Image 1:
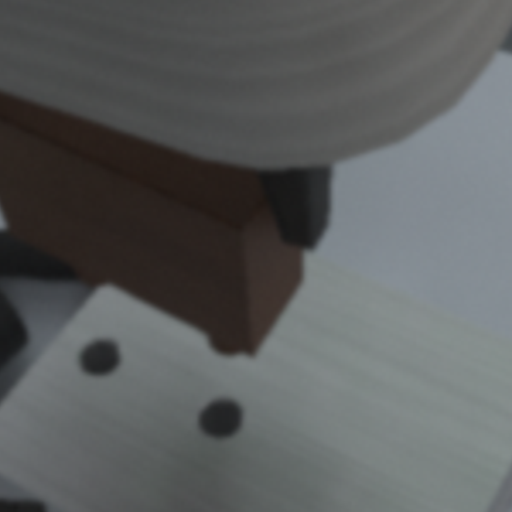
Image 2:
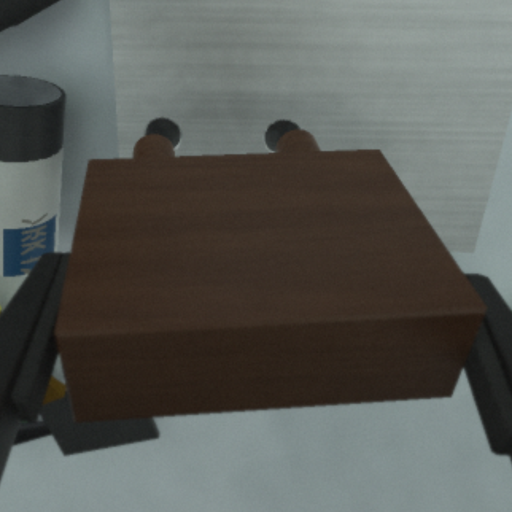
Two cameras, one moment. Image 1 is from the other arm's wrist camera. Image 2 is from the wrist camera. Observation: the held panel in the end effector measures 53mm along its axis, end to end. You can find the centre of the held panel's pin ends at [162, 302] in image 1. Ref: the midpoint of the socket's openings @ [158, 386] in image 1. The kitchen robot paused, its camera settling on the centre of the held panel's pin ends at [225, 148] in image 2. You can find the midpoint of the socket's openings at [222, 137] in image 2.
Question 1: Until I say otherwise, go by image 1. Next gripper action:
Tilt the held panel's rear end 8.7° away from the camera, pivoting on its leading end. Shift the held panel 4.0 mm left and 4.0 mm toward the camera. Then push it straight in.
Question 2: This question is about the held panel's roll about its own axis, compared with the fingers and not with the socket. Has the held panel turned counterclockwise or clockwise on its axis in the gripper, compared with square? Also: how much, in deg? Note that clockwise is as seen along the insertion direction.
0.0°
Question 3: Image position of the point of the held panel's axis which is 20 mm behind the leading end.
[149, 243]
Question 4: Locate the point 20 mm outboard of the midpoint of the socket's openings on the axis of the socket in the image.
[144, 324]
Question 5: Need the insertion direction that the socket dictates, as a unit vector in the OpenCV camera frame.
[0.04, 0.58, 0.81]
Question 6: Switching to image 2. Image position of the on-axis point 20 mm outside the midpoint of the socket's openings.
[223, 173]
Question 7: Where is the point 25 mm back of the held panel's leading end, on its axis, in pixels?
[241, 225]
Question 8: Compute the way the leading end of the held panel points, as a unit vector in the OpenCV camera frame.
[-0.08, -0.54, 0.84]
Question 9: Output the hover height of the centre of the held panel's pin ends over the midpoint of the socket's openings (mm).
20.1
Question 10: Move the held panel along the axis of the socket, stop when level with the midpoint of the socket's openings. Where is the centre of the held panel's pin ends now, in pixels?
[223, 114]
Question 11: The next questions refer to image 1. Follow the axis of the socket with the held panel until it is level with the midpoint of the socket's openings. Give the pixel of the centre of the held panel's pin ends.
[174, 365]
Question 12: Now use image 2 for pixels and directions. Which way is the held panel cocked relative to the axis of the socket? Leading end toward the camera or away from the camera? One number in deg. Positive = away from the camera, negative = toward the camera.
-7.4
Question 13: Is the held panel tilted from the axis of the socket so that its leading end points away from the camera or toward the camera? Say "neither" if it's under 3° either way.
Toward
